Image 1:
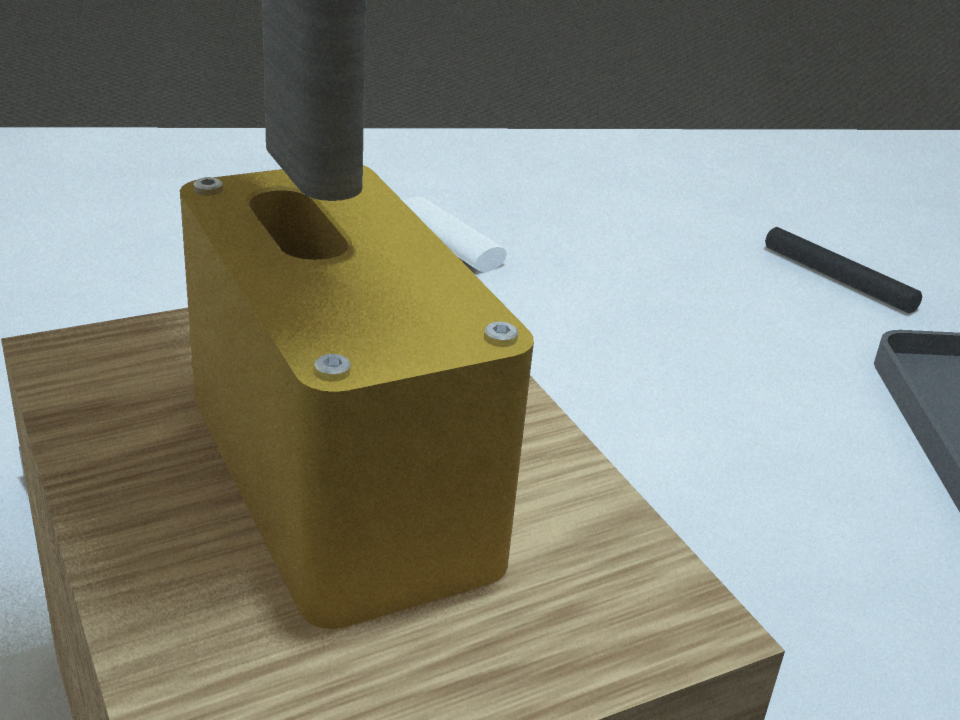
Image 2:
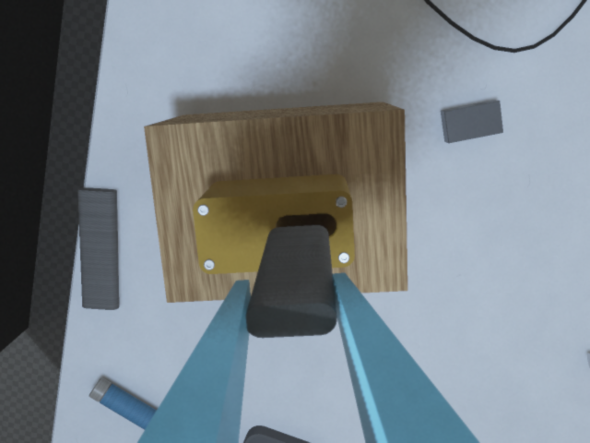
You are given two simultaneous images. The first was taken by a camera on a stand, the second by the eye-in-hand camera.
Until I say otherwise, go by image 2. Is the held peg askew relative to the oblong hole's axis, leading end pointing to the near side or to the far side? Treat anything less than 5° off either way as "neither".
neither
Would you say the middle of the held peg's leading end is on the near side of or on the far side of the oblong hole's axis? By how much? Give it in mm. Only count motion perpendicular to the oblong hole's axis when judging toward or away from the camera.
Far side, 2 mm
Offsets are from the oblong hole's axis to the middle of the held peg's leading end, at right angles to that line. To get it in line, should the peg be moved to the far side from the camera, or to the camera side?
To the camera side, 2 mm.
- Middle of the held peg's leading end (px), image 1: (312, 167)
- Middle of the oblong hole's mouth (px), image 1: (297, 220)
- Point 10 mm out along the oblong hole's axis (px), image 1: (296, 170)
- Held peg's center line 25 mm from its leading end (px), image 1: (312, 27)
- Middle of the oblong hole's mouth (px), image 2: (305, 226)
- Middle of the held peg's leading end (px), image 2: (298, 237)
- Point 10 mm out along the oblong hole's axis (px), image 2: (305, 232)
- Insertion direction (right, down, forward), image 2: [0.03, -0.25, 0.97]
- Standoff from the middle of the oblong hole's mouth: 12 mm
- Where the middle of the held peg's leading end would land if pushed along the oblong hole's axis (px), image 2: (298, 230)
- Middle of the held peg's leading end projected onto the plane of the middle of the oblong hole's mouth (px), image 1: (313, 227)
